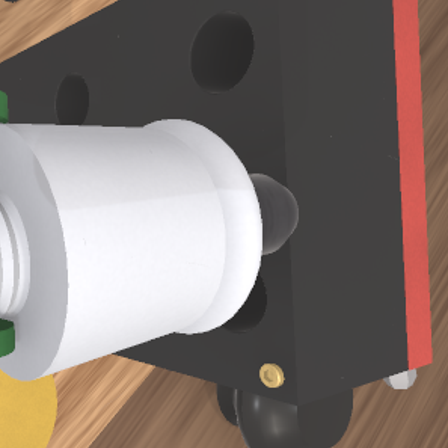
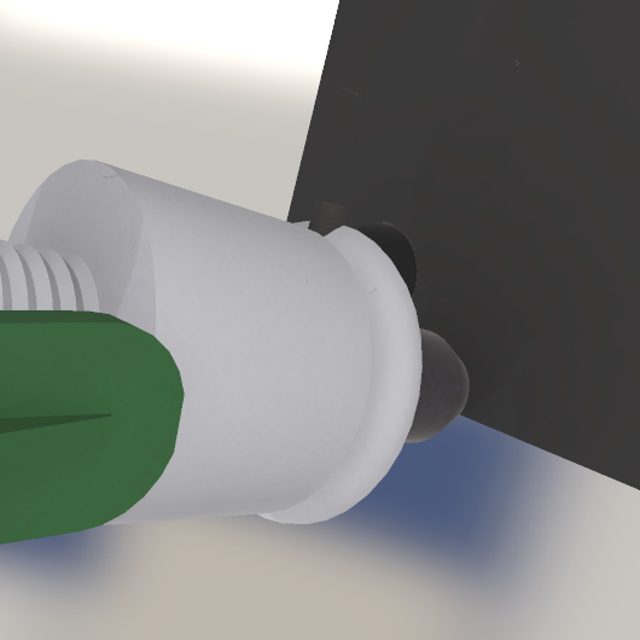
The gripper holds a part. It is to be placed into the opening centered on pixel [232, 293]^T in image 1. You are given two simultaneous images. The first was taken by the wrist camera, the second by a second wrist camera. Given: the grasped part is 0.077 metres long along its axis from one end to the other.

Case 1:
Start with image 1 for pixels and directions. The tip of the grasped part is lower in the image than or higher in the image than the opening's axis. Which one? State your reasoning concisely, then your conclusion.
Leading end at (273, 212), opening at (232, 293)
Gap along the axis ≈ 1.3 mm
Pushed straight in, it lands at (277, 211)
Its miss has a component of 75.0 px toward the top of the picture
Scale that way ≈ 4.53 px/mm
Offset = 75.0 / 4.53 = 16.6 mm
Answer: higher
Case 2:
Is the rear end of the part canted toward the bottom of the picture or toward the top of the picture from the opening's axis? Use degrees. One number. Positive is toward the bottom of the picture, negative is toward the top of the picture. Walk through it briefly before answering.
Leading end at (273, 212)
50 mm back along its center line: (72, 241)
If it were straight, that would be at (80, 229)
The difference has a component of 10.4 px toward the bottom of the picture
At about 5.74 px/mm, that's 10.4 / 5.74 = 1.8 mm
Its rear end leans asin(1.8 / 50) = 2° that way, so its leading end points toward the top of the picture
Answer: 2
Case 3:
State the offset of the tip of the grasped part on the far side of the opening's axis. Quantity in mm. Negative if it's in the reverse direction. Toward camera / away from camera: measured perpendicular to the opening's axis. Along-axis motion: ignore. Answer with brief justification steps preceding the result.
Image 1: leading end at (273, 212), opening at (232, 293)
Image 2: leading end at (434, 388), opening at (369, 277)
Let g be the gap along the axis, d the offset away from image 1's camera, and s the offset downward in image 1
s ≈ -16.5 mm
In image 1 it looks -11.7 mm out along the axis: 0.66 g + 0.75 d + 0.06 s = -11.7
In image 2 it looks 15.3 mm across the axis (down is positive): -1.0 d + 0.01 s = 15.3
Solving: g = 1.3 mm, d = -15.5 mm
Answer: -15.5
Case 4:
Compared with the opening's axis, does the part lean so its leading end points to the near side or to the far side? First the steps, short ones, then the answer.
If it were straight, the part would be seen about 37° from end-on
It's seen about 40° from end-on
Its rear end leans 40 - 37 = 3° to the far side, so its leading end points to the near side
Answer: near side
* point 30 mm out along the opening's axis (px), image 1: (132, 311)
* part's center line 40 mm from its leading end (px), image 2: (221, 363)
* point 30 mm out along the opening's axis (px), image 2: (227, 262)
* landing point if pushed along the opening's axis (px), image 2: (439, 388)
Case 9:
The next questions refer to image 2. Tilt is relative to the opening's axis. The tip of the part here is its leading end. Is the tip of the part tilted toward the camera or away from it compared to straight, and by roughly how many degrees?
Toward the camera, 2°
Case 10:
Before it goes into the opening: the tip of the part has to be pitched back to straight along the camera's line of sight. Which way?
Away from the lens
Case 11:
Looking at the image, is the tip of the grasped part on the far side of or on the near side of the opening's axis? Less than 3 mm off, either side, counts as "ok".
near side
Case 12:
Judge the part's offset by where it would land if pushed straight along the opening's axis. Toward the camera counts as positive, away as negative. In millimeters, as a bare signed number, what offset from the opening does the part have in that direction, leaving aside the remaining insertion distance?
15.4
